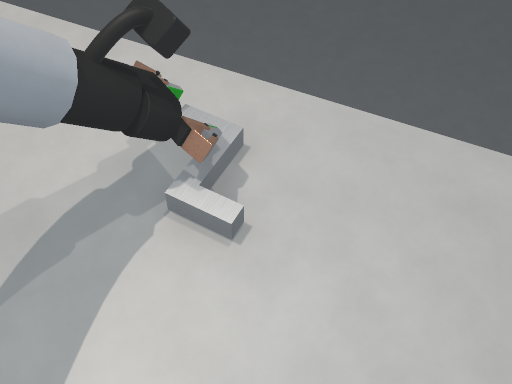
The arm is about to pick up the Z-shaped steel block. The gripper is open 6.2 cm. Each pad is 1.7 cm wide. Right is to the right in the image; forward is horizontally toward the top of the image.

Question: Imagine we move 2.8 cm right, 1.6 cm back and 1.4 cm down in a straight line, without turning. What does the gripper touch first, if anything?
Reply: The Z-shaped steel block
